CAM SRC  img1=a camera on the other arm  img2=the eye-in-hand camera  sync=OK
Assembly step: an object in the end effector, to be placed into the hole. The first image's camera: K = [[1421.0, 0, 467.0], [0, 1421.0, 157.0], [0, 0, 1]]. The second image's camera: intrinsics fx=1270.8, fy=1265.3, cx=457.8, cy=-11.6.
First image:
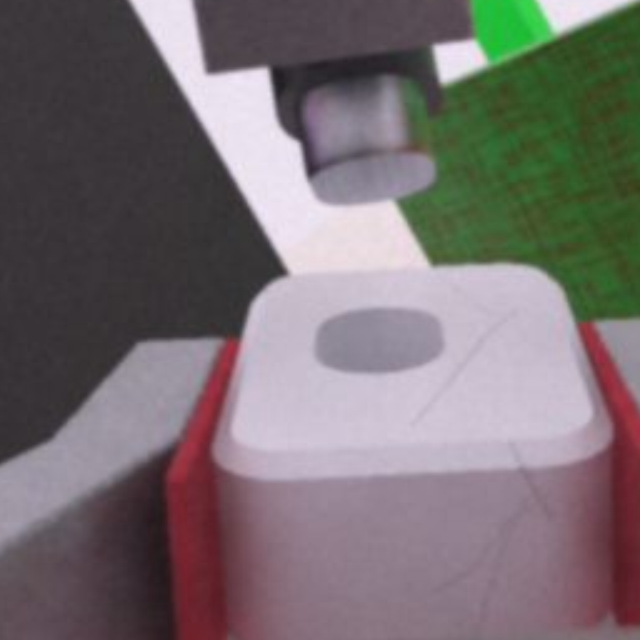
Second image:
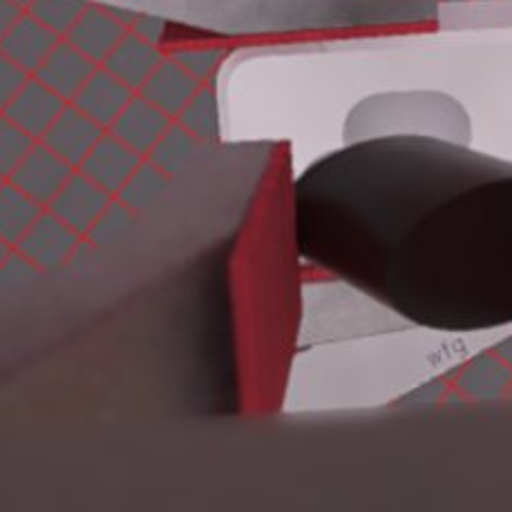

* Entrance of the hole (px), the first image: [379, 338]
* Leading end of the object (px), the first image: [373, 180]
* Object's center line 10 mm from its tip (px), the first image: [353, 68]
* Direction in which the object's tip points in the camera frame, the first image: [0.19, 0.95, -0.26]
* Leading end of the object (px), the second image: [354, 188]
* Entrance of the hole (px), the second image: [407, 133]
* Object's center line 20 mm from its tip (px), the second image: [442, 226]
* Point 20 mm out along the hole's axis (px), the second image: [407, 197]
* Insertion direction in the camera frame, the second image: [-0.04, -0.25, 0.97]
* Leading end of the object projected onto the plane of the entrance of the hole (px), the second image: [360, 137]
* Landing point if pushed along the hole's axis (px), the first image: [382, 363]
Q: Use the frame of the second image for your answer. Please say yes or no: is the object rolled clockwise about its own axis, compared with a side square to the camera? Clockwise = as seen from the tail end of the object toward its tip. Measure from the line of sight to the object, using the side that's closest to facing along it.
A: No
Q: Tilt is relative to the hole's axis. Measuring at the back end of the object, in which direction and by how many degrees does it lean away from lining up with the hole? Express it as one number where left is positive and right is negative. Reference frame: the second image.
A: -28°
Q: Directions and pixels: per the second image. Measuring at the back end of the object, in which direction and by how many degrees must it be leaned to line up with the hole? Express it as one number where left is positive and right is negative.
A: +28°
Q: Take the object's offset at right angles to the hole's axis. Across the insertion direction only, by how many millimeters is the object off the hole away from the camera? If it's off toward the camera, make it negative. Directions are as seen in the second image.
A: +0.9 mm
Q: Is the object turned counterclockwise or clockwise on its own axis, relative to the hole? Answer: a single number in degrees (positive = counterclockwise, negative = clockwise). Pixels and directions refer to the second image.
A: 0
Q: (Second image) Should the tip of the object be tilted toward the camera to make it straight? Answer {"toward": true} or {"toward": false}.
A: {"toward": true}
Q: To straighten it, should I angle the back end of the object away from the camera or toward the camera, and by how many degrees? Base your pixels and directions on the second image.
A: Away from the camera, 12 degrees
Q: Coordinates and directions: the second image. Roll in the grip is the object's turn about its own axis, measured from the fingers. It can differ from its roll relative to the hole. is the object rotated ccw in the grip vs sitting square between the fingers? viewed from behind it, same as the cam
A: yes
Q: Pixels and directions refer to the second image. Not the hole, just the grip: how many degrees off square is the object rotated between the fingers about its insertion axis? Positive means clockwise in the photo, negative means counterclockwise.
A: -2°
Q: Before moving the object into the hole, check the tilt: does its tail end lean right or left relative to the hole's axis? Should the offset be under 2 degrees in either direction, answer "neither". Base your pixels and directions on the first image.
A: Left
